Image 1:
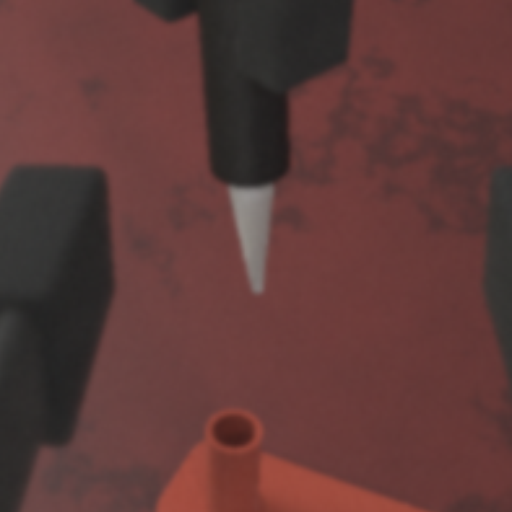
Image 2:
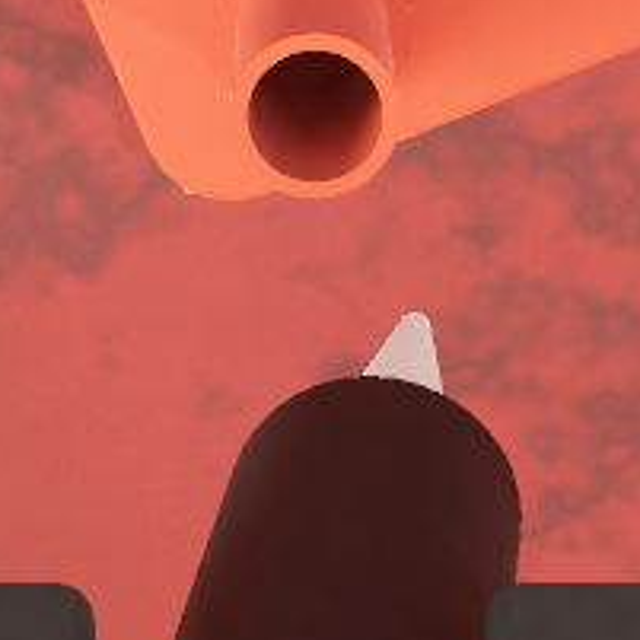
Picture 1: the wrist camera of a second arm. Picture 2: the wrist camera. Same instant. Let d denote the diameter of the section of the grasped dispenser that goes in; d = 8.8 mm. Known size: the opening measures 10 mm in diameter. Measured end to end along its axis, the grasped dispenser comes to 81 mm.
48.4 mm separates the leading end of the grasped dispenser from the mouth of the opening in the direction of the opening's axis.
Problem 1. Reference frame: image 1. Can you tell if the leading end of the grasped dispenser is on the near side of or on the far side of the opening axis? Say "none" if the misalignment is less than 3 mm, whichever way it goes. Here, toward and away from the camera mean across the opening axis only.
Near side
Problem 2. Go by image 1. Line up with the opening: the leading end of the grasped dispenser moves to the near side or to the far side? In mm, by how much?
4.1 mm to the far side
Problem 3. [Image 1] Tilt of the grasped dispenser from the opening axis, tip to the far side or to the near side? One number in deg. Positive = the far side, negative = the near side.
-4
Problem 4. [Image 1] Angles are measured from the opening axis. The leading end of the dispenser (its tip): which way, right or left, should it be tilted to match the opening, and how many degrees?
Left, 5°
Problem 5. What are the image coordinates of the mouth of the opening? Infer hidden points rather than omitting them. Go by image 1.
(234, 430)
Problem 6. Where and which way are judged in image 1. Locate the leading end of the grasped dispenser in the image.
(257, 289)
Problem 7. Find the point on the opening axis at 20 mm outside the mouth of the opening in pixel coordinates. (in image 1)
(235, 371)
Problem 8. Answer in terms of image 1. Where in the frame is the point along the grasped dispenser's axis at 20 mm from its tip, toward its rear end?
(252, 206)
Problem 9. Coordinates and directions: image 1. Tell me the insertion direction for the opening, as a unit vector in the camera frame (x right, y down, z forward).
[-0.06, 0.85, 0.52]
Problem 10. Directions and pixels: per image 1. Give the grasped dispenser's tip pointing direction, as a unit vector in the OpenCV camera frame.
[0.03, 0.89, 0.46]
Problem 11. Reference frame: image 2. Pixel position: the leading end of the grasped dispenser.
(415, 326)
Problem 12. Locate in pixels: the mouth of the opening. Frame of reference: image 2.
(315, 116)
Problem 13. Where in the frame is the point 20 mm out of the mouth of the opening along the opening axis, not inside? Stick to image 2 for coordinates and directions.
(317, 190)
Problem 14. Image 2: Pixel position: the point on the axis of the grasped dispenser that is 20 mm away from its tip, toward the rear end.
(388, 449)
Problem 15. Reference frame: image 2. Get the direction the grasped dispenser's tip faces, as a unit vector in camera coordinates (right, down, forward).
[0.11, -0.29, 0.95]
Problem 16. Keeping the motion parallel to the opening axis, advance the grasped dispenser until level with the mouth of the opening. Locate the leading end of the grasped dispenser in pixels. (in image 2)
(389, 119)
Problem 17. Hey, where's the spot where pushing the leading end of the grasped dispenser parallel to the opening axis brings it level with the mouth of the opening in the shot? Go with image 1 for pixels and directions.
(250, 445)
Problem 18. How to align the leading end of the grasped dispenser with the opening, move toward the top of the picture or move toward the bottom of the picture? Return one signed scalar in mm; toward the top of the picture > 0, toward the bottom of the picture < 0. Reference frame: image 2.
0.2
